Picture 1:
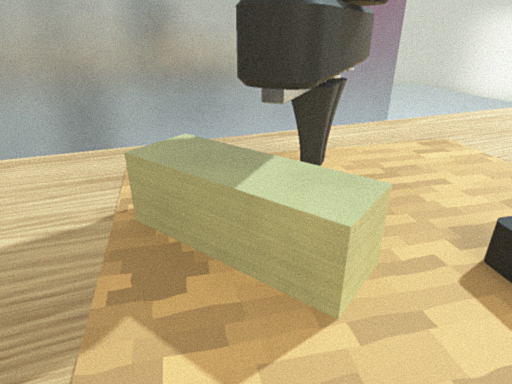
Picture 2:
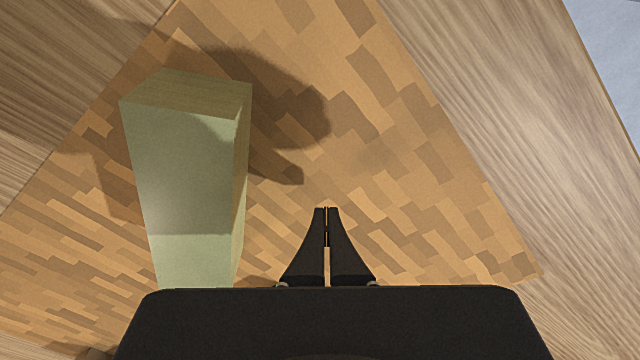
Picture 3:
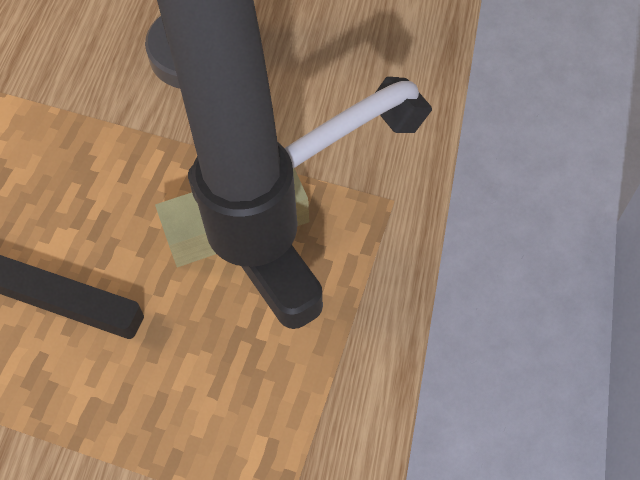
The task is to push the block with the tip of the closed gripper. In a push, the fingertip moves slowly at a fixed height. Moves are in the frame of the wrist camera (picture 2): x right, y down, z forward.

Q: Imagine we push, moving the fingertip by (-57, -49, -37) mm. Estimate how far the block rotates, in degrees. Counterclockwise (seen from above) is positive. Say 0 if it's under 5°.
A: 25

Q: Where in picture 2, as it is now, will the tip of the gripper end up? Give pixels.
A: (189, 106)

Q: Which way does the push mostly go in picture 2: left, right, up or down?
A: left

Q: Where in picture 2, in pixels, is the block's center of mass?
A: (200, 197)
